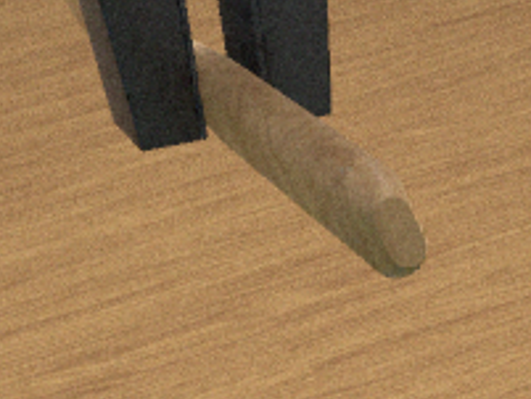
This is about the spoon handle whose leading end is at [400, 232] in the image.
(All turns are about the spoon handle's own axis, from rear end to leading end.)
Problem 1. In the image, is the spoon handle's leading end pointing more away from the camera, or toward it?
toward

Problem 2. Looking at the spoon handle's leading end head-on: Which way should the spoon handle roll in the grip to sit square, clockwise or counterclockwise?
clockwise

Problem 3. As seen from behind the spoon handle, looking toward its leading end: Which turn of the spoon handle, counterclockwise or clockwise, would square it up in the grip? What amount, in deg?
18 deg counterclockwise

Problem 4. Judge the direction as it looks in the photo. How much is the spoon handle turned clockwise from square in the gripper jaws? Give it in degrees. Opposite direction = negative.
-18
